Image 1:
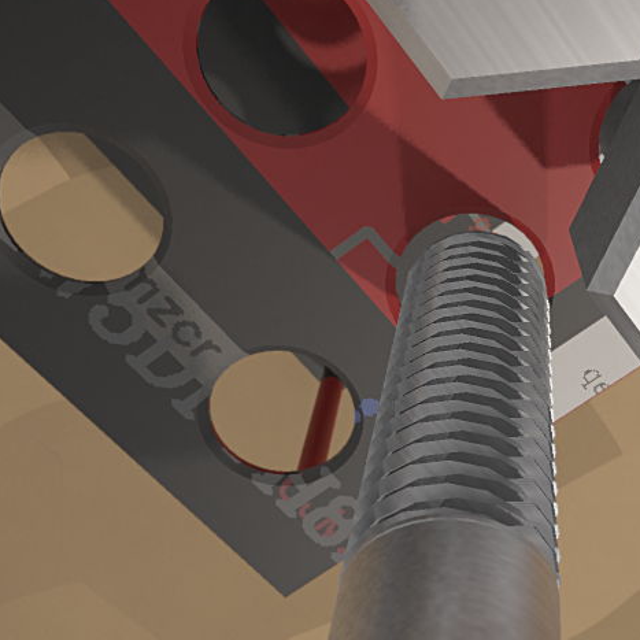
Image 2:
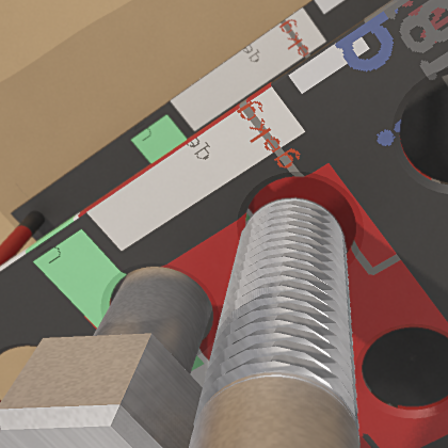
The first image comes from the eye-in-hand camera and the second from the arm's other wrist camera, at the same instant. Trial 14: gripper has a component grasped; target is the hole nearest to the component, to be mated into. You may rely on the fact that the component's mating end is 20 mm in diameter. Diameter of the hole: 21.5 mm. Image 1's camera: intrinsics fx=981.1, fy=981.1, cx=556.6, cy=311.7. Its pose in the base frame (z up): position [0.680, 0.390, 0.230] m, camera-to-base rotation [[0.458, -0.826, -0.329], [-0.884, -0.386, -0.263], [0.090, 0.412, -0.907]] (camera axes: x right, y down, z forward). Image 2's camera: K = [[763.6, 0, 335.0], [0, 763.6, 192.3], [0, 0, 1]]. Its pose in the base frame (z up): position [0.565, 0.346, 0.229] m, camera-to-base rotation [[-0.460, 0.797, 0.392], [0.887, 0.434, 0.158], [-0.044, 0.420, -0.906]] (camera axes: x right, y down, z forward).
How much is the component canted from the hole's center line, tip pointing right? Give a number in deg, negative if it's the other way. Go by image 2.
-3
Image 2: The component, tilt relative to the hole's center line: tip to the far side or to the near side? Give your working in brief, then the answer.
If it were straight, the component would be seen about 29° from end-on
It's seen about 24° from end-on
Its tail end leans 29 - 24 = 5° to the near side, so its tip points to the far side
Answer: far side
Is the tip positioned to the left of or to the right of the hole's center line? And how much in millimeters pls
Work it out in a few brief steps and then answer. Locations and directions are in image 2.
Tip at (293, 245), hole at (300, 229)
Gap along the axis ≈ 4.3 mm
Pushed straight in, it lands at (295, 234)
Its miss has a component of 4.0 px left
Scale that way ≈ 5.22 px/mm
Offset = 4.0 / 5.22 = 0.8 mm
Answer: left, 0.8 mm
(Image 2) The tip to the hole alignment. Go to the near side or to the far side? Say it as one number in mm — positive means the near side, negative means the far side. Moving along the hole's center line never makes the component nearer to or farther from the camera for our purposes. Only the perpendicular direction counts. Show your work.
Image 2: tip at (293, 245), hole at (300, 229)
Image 1: tip at (477, 292), hole at (470, 286)
Let g be the gap along the axis, d the offset away from image 2's camera, and s the offset to the right in image 2
s ≈ -0.8 mm
In image 2 it looks 3.0 mm out along the axis: 0.47 g + 0.88 d = 3.0
In image 1 it looks 0.7 mm out along the axis: 0.39 g - 0.91 d - 0.16 s = 0.7
Solving: g = 4.2 mm, d = 1.2 mm
Answer: +1.2
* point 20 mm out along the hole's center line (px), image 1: (472, 349)
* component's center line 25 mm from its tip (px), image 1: (468, 392)
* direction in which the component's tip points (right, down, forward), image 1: [-0.03, -0.49, 0.87]
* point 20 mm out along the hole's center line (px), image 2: (289, 285)
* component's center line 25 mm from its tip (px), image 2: (287, 310)
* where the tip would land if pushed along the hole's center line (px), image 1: (477, 280)
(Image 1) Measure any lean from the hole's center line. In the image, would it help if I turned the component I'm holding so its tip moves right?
No
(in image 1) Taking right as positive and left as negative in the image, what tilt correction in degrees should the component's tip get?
-3°
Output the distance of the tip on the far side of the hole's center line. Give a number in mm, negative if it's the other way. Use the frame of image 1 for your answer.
-1.0
